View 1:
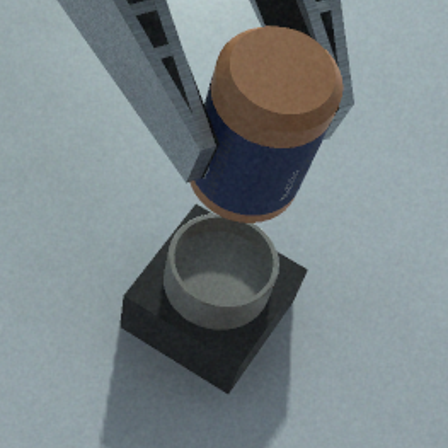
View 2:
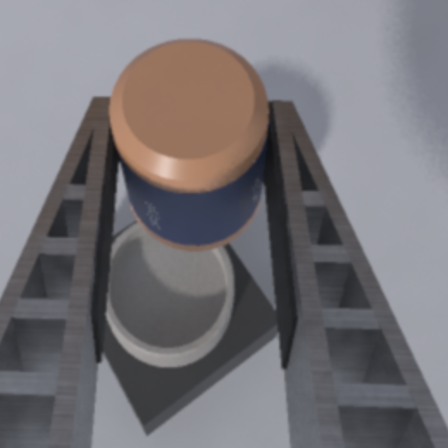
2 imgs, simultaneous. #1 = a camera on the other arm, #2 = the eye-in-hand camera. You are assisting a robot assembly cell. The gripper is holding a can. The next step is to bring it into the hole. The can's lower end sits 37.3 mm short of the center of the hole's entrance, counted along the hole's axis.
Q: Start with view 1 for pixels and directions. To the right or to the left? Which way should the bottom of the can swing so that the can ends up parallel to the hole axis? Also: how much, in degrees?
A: 3° right
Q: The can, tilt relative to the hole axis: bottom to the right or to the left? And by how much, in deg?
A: 3° left
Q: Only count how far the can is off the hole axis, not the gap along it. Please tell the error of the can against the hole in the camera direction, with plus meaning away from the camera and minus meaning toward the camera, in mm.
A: -7.3 mm
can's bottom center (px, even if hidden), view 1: (240, 180)
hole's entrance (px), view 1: (223, 259)
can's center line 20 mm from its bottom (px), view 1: (267, 111)
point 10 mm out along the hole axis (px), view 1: (231, 234)
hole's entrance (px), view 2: (167, 280)
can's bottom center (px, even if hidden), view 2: (194, 187)
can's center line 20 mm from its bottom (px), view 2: (190, 131)
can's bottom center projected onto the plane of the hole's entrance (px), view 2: (194, 255)
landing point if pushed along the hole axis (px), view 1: (211, 282)
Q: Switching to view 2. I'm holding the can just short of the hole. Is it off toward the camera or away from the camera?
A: It's off away from the camera.
